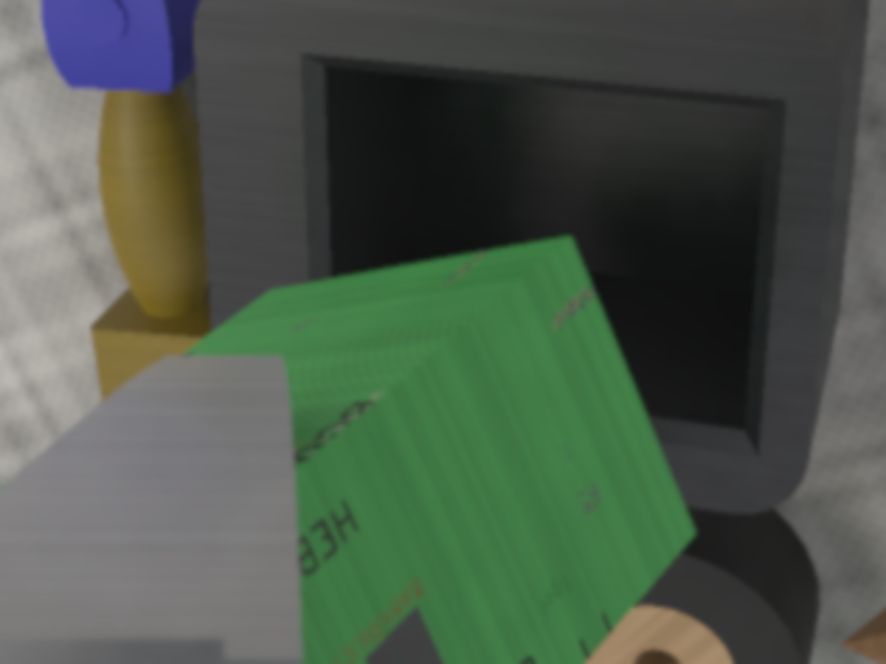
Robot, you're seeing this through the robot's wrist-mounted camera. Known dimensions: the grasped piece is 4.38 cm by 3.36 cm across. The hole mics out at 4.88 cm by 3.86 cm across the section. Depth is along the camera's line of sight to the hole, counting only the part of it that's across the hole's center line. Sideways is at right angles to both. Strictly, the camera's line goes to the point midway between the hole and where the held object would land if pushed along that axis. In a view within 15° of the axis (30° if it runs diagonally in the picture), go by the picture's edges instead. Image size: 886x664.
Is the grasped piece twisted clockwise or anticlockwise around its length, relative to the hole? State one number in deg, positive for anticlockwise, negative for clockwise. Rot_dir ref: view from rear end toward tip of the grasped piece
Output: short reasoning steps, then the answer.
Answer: Across its tip, its midline runs from x=416, y=268 to x=531, y=527
Matched to the hole, that would run from x=469, y=273 to x=479, y=518
So it's rolled about 25° anticlockwise
Answer: +25

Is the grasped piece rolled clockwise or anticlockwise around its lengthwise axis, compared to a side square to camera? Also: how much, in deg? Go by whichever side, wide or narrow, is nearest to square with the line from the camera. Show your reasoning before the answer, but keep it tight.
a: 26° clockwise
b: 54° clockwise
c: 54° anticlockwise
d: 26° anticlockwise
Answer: Across its tip, its midline runs from x=416, y=268 to x=531, y=527
Square to the camera, that would run from x=375, y=289 to x=575, y=512
So it's rolled about 26° clockwise
Answer: a

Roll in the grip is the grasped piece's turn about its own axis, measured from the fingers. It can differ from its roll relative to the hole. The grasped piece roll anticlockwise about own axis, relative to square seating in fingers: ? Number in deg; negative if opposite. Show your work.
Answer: Across its tip, its midline runs from x=416, y=268 to x=531, y=527
Square in the fingers, that would run from x=462, y=270 to x=486, y=520
So it's rolled about 22° anticlockwise
Answer: +22

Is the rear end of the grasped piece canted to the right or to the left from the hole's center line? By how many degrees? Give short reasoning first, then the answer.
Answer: Tip at x=474, y=400
20 mm back along its center line: x=364, y=500
If it were straight, that would be at x=420, y=500
The difference has a component of 49.0 px to the left
At about 10.17 px/mm, that's 49.0 / 10.17 = 4.8 mm
Its rear end leans asin(4.8 / 20) = 14° that way, so its tip points to the right
Answer: left, 14°

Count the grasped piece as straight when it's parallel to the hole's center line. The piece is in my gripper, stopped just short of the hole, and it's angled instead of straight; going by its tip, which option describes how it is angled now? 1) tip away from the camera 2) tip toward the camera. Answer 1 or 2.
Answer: 2

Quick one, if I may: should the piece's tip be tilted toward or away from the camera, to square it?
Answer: Away

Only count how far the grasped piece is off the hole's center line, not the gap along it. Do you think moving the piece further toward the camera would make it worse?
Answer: No

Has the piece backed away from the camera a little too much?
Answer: Yes

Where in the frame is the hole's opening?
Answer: x=530, y=256

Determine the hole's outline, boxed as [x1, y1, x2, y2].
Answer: [317, 71, 765, 439]

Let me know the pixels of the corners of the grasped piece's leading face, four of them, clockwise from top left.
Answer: x=282, y=292, x=572, y=240, x=690, y=521, x=394, y=533

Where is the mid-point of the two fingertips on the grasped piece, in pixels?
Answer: x=234, y=608

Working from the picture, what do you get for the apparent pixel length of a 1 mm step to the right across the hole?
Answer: 9.1

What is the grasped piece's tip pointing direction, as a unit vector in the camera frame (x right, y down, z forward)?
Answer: [0.58, -0.42, 0.70]

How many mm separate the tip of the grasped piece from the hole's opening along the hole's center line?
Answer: 13.2 mm
